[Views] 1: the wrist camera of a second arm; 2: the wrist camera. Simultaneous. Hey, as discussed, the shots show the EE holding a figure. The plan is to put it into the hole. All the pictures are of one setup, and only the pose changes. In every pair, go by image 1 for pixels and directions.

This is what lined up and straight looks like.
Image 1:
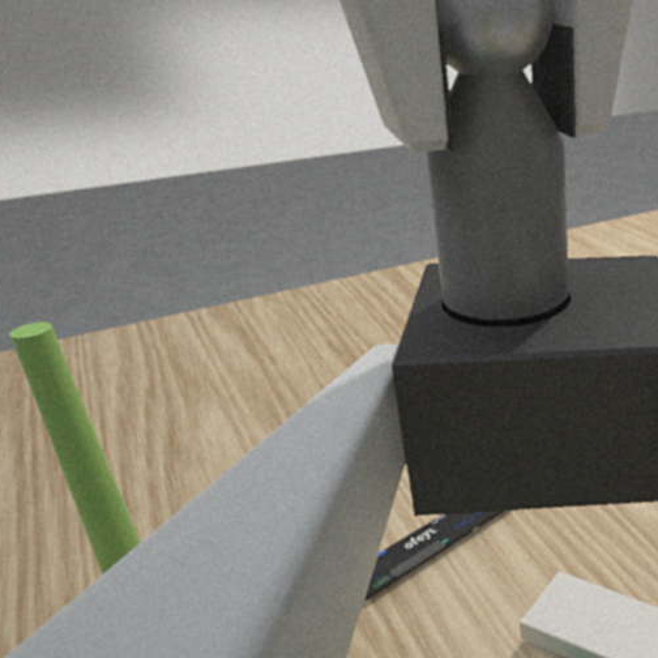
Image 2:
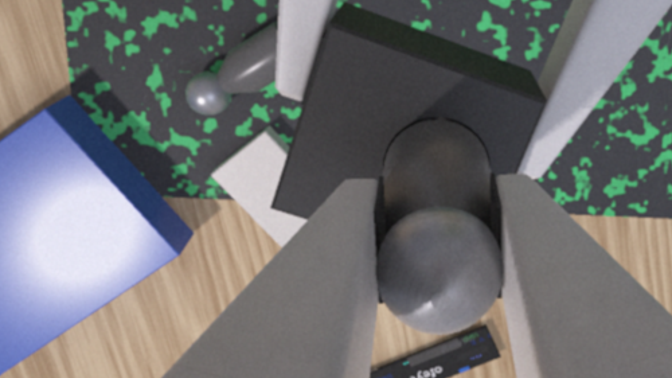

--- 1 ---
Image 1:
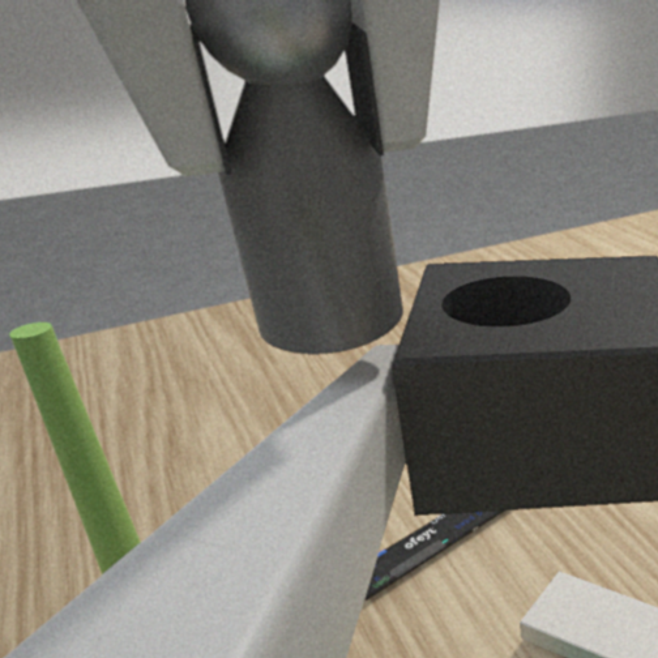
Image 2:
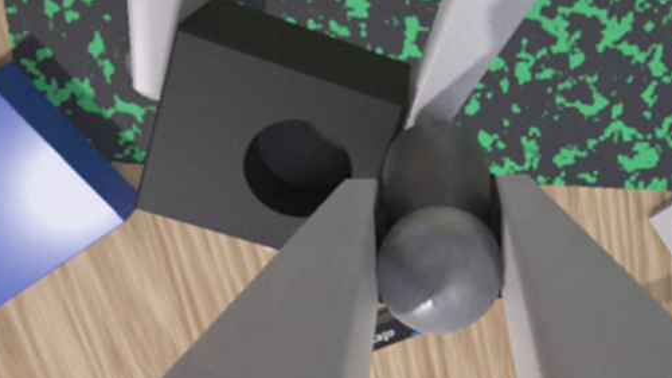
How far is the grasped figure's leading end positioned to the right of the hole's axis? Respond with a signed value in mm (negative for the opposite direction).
-28
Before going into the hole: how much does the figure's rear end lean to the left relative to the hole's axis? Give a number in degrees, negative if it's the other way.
0
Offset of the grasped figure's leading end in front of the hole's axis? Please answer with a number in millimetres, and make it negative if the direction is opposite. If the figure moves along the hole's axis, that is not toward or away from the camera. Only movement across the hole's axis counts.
6
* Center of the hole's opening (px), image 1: (506, 299)

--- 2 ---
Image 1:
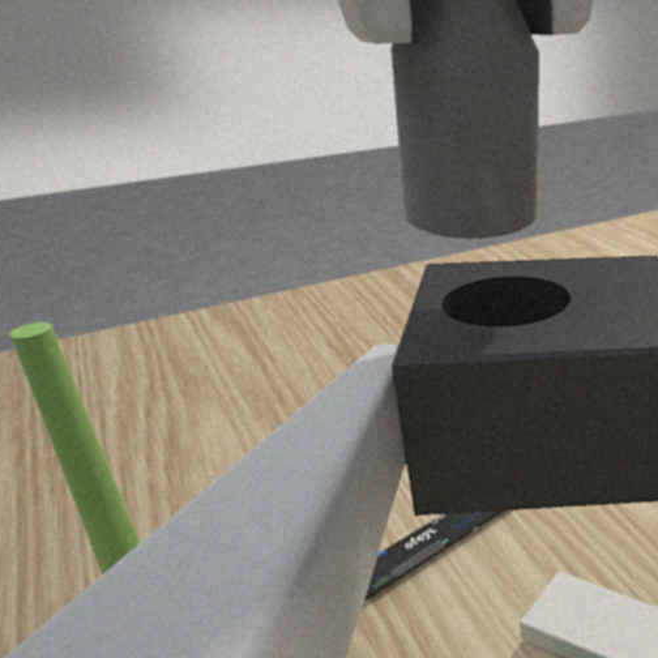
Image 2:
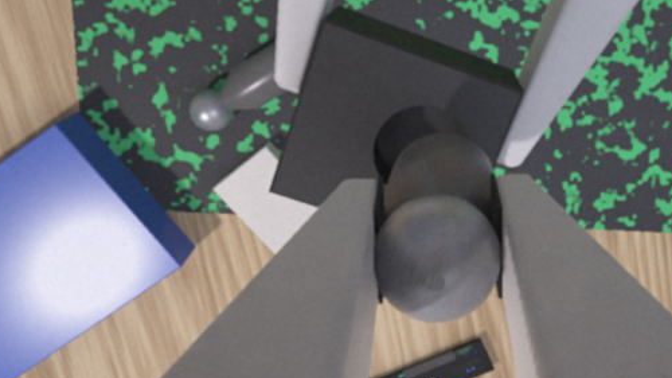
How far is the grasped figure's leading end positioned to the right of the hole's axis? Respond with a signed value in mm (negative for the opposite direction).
-5
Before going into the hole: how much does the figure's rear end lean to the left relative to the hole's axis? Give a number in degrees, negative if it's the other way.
-3
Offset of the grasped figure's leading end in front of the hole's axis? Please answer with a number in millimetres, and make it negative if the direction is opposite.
-1
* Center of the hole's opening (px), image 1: (506, 299)

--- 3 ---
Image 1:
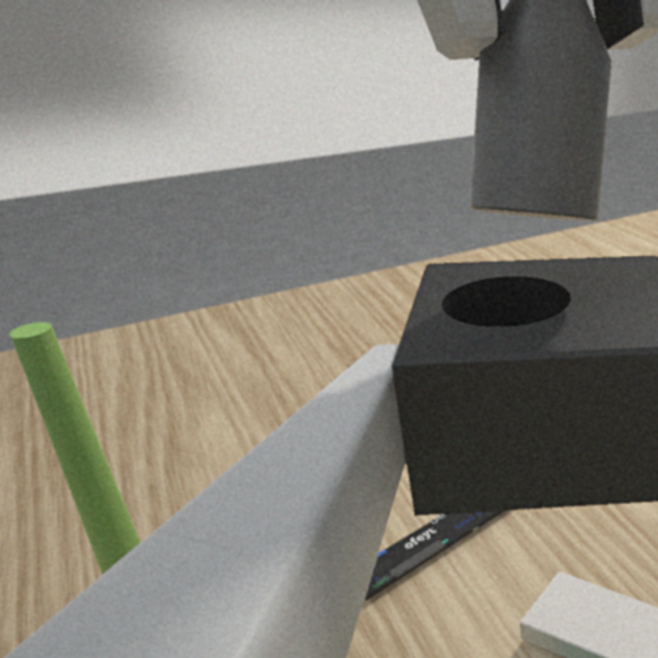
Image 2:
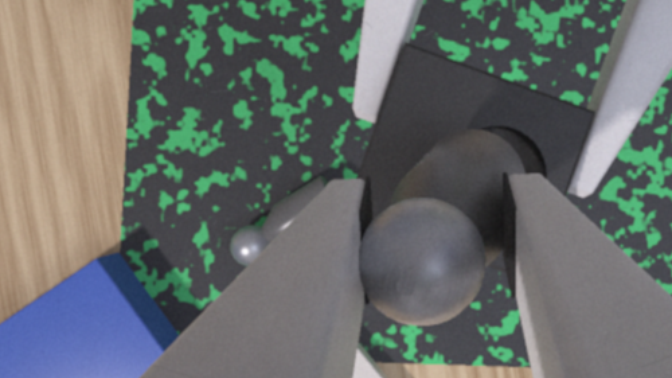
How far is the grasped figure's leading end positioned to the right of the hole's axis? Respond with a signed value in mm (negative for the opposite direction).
5
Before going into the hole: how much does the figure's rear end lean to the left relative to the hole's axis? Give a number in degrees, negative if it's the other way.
-8
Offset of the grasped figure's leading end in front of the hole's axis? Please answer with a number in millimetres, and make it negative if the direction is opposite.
-3
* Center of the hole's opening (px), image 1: (506, 299)
